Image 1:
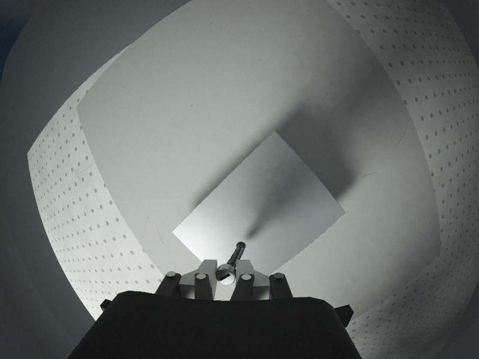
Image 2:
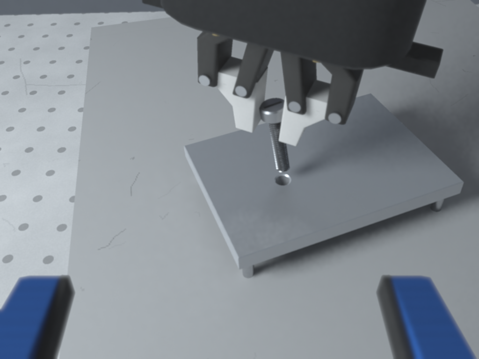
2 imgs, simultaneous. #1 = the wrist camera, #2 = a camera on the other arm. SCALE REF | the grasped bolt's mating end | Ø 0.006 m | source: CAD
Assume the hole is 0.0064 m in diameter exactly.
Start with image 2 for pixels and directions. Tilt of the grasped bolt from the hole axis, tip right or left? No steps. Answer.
Right

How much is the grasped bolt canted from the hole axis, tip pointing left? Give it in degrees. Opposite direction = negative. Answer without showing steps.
-7
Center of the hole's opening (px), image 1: (241, 246)
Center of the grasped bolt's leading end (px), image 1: (240, 249)
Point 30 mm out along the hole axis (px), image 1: (235, 269)
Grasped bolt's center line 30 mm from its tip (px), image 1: (226, 274)
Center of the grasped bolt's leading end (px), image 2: (283, 168)
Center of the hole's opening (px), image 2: (282, 179)
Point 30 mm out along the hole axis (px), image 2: (282, 126)
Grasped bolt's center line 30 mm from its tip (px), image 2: (273, 110)
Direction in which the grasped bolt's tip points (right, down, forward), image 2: [0.18, 0.74, 0.64]
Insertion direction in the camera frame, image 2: [0.06, 0.72, 0.69]
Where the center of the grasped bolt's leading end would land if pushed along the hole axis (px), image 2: (283, 178)
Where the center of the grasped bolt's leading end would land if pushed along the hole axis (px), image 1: (241, 245)

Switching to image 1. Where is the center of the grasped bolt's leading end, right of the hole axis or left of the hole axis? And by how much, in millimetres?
Left, 0.2 mm
